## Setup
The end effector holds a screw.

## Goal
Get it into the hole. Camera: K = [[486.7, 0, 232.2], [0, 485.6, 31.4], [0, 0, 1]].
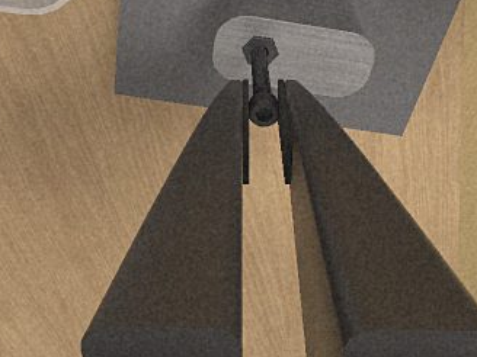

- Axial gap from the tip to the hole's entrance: 1.6 mm
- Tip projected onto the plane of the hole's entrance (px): [258, 49]
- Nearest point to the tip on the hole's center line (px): [260, 55]
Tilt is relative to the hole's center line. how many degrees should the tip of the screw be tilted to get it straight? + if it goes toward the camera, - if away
+5°
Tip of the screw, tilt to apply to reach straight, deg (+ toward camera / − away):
5°
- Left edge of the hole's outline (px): [252, 53]
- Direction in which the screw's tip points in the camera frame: [0.01, -0.38, 0.92]
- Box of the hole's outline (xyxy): [252, 45, 268, 59]
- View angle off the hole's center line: 31°
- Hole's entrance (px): [260, 52]
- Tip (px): [258, 52]
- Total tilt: 6°
